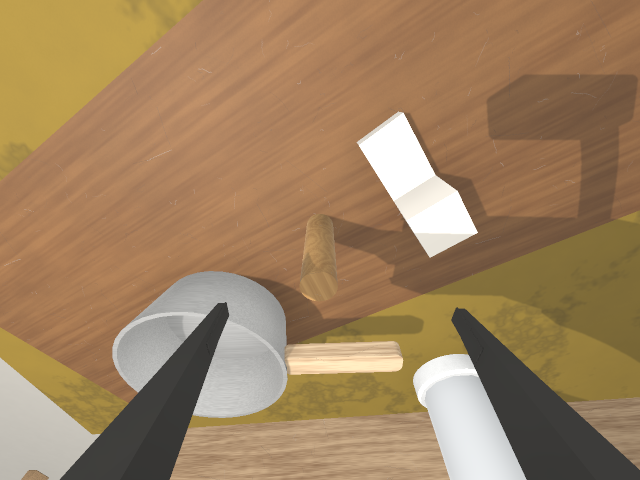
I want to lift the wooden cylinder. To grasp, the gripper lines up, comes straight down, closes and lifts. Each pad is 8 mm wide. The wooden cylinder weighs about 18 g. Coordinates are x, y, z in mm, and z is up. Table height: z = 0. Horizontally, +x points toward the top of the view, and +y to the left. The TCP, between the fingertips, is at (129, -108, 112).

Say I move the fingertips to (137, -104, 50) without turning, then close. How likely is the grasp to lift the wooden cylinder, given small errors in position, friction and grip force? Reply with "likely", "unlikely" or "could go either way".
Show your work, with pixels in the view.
Open fingertips: (251, 228) and (407, 232)
Their height above the table: 50 mm
Way in: clear.
Between the pads: nothing. They close 7 mm to the side of it.
Answer: unlikely

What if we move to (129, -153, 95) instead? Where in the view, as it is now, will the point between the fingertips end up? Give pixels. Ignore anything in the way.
(430, 287)

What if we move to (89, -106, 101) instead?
(332, 351)

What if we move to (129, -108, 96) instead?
(338, 288)

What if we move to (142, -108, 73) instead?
(337, 241)

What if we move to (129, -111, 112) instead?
(348, 311)

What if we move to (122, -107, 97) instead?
(336, 300)

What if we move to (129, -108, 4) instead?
(332, 211)
